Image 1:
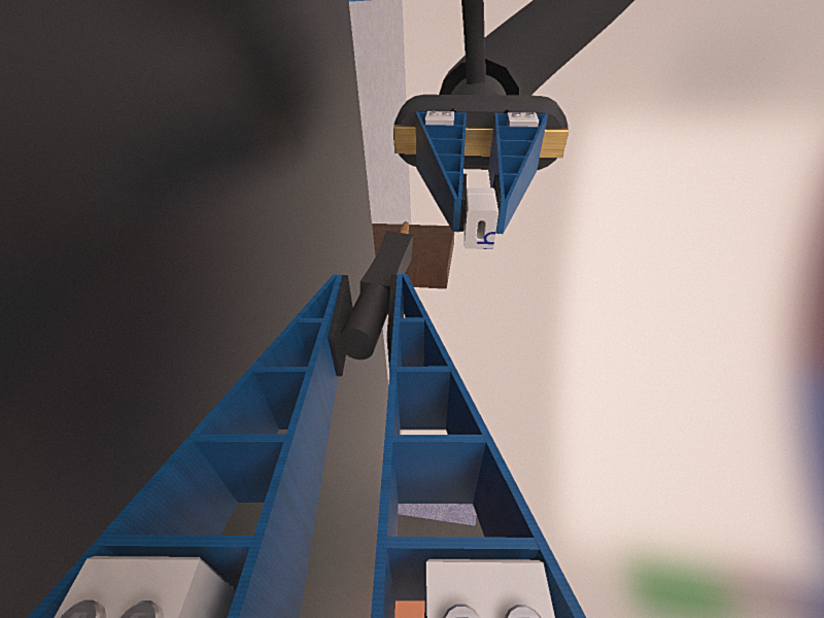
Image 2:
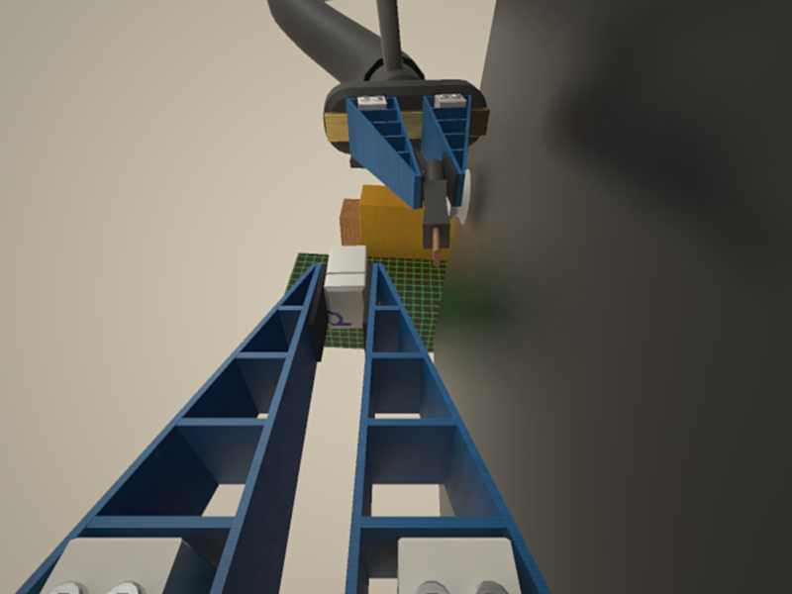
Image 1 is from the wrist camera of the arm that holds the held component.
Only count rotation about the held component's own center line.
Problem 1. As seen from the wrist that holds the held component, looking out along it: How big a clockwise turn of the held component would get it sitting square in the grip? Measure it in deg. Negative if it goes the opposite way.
-5

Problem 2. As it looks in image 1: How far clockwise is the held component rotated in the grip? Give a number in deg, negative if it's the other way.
5
